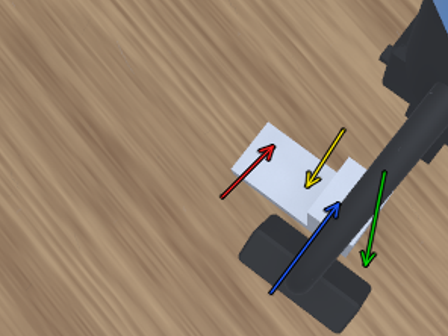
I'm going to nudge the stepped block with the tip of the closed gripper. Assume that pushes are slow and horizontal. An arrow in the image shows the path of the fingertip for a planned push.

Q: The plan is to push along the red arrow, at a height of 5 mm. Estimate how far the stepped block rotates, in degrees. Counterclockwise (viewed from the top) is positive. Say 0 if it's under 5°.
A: -35
